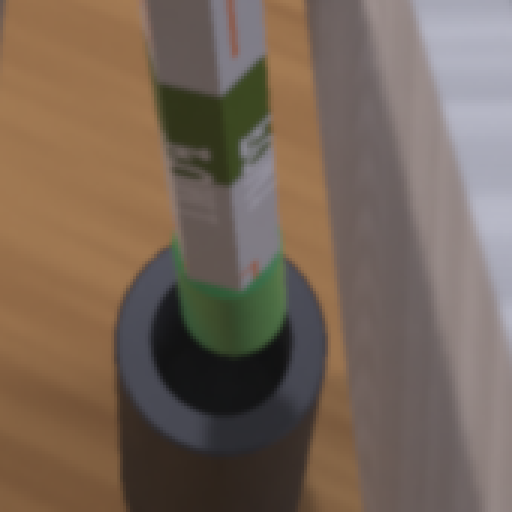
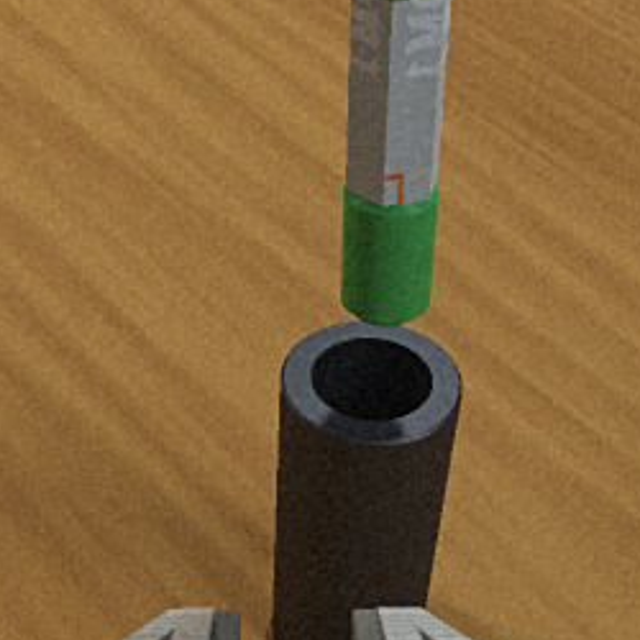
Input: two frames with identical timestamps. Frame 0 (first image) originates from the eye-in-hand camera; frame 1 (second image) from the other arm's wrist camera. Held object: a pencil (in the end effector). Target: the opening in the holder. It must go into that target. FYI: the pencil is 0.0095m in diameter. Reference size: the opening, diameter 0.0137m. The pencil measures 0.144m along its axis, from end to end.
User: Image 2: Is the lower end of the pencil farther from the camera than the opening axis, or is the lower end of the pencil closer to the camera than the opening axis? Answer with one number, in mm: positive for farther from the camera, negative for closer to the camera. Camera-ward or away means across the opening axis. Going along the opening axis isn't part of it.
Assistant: -1
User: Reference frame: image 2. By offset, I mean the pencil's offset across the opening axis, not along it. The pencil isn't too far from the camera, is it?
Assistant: No, it isn't.
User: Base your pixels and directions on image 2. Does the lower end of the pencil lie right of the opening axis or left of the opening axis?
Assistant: Right
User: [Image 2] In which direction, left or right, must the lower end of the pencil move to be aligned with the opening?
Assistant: Left
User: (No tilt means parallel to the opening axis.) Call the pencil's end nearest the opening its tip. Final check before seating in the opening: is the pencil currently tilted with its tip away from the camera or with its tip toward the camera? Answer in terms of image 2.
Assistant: It is tilted with its tip 4.9° toward the camera.
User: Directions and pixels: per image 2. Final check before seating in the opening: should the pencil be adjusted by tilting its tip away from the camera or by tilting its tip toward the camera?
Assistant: It should be adjusted by tilting its tip 4.9° away from the camera.
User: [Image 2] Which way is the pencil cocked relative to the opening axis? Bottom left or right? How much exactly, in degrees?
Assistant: 2.5° right
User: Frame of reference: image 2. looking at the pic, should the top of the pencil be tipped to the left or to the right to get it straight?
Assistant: right
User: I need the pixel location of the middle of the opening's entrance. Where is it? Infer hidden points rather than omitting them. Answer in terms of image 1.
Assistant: (221, 339)
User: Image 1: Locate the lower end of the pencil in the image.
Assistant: (234, 305)
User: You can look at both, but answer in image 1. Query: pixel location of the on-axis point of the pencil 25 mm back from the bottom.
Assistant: (220, 182)
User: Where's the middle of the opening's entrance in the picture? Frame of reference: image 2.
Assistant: (371, 378)
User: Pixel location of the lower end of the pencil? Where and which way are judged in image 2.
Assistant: (385, 305)
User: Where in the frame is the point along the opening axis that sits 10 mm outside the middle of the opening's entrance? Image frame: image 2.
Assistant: (378, 308)
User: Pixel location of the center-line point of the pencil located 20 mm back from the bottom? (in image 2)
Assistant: (394, 128)
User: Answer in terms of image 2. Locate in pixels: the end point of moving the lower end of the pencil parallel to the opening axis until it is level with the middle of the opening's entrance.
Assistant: (377, 383)
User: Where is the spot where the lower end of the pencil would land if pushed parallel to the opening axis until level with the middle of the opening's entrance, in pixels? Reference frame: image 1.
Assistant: (231, 345)
